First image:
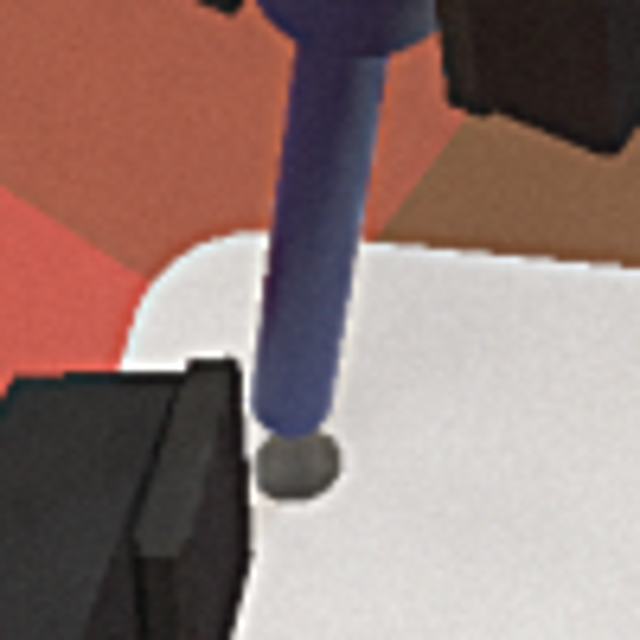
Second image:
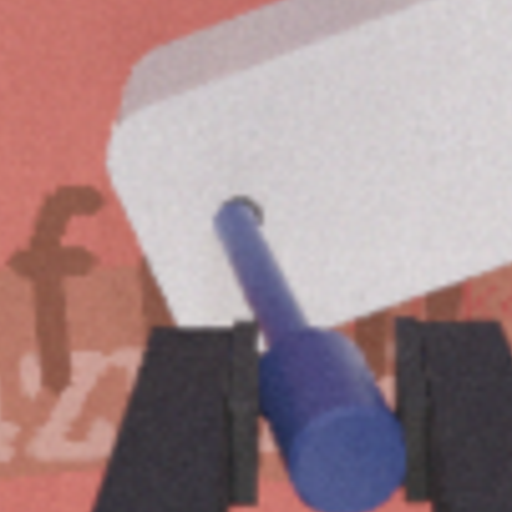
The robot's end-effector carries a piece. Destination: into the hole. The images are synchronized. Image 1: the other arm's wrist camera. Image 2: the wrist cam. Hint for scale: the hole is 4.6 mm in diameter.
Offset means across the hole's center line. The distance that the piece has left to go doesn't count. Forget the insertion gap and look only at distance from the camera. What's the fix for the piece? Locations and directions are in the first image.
Move it toward the camera.
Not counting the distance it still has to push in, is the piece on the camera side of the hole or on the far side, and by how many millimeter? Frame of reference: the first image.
On the far side, 1.2 mm.
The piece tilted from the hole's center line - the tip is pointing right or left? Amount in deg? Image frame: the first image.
9.5° left
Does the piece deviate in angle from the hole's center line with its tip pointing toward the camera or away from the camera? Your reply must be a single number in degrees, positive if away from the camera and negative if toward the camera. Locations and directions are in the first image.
7.2
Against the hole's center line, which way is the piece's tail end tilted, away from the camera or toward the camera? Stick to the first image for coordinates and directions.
Toward
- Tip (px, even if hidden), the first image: [289, 405]
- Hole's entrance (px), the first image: [296, 464]
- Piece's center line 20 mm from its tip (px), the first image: [324, 173]
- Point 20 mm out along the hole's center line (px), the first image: [250, 205]
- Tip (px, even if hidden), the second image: [232, 220]
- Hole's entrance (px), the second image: [240, 217]
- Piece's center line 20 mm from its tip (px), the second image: [272, 303]
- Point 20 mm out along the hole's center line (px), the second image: [233, 304]
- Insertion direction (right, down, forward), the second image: [0.03, -0.27, 0.96]
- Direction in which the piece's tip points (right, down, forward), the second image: [-0.18, -0.24, 0.95]
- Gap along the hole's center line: 3.3 mm
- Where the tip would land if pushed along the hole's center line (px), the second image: [233, 208]
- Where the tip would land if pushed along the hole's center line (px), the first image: [296, 445]
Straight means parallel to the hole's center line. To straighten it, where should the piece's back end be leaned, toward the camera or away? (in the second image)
It should be leaned away from the camera.
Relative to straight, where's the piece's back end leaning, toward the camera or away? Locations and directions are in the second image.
It's leaning toward the camera.
